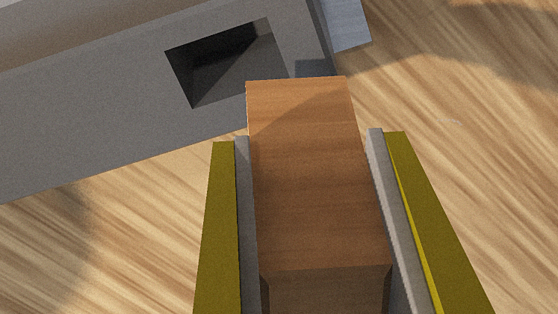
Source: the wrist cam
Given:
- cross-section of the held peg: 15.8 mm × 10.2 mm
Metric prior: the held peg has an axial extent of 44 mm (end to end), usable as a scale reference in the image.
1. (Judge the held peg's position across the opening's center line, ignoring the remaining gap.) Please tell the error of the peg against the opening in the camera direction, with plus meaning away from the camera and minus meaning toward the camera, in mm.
+3.1 mm

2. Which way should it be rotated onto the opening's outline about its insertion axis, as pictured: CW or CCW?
CCW

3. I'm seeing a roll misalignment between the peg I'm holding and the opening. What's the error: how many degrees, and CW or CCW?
17° CW

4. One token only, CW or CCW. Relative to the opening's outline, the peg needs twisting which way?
CCW

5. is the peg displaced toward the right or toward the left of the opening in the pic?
toward the right

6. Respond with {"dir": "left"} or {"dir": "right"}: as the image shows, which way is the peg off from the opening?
{"dir": "right"}
